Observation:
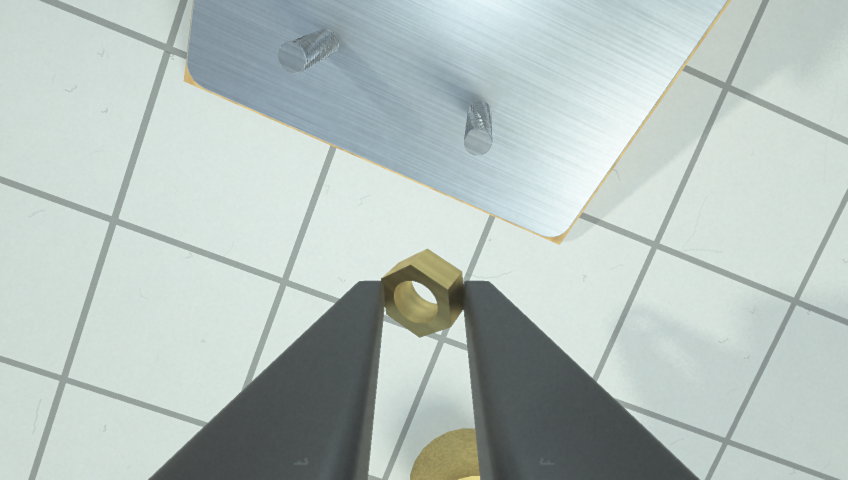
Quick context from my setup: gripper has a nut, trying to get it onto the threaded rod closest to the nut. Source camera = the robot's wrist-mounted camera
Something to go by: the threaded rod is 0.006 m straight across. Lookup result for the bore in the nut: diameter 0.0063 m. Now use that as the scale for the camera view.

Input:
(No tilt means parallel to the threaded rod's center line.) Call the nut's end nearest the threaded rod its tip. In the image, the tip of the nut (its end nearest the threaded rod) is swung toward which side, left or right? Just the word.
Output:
right

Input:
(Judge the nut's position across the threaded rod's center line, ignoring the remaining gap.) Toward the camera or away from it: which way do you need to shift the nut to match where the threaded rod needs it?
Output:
Toward

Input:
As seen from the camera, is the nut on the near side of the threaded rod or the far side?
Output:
far

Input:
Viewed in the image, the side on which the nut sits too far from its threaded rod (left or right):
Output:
Left
